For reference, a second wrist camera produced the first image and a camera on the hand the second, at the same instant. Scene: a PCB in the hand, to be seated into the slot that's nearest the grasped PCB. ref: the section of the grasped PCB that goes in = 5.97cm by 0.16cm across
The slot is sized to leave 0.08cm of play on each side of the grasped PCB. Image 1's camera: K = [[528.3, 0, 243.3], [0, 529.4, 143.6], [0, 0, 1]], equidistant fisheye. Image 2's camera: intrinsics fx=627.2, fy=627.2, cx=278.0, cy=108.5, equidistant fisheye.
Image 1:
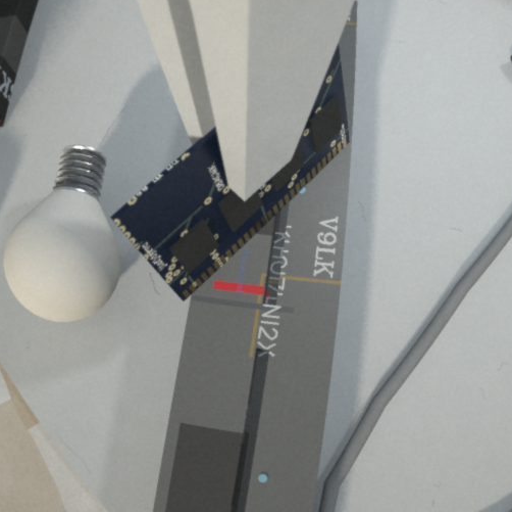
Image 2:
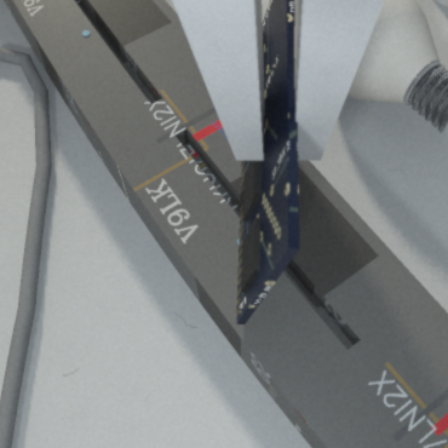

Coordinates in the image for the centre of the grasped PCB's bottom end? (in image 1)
(269, 217)
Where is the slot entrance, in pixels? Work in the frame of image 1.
(284, 188)
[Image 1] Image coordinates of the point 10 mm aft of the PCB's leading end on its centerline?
(262, 196)
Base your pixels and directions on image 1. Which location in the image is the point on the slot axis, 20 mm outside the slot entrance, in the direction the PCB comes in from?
(281, 152)
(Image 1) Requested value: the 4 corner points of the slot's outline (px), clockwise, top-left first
(290, 90), (302, 91), (275, 305), (262, 303)
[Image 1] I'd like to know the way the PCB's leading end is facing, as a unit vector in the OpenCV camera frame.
[0.22, 0.60, 0.77]
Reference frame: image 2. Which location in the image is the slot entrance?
(259, 231)
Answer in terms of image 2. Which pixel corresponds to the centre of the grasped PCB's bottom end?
(244, 188)
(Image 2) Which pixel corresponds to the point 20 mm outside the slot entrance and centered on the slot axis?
(262, 182)
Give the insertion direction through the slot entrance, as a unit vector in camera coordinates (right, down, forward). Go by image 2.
[-0.05, 0.60, 0.80]
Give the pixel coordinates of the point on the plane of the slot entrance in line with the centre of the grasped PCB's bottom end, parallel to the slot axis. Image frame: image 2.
(244, 193)
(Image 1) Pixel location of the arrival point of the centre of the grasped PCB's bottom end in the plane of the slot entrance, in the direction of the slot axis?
(270, 220)
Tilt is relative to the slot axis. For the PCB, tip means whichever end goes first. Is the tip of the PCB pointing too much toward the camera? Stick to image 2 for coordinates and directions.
No
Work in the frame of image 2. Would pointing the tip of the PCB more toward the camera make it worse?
No
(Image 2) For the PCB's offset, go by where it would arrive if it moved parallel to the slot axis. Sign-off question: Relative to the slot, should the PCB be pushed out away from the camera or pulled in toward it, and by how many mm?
In toward the camera, 8.9 mm
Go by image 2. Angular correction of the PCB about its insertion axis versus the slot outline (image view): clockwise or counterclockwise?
counterclockwise
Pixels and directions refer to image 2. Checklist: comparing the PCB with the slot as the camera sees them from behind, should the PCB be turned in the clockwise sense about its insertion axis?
No
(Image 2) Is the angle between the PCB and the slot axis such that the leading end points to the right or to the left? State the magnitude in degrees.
Left, 11.0 deg
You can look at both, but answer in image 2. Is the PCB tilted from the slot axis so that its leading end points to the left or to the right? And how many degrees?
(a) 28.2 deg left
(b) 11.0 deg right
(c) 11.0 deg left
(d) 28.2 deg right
c
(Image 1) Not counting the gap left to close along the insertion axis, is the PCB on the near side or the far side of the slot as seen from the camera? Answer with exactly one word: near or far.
near
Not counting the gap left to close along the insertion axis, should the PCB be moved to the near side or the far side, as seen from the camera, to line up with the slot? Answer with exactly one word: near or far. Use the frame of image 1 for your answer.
far
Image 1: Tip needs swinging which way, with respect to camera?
Away from the camera.
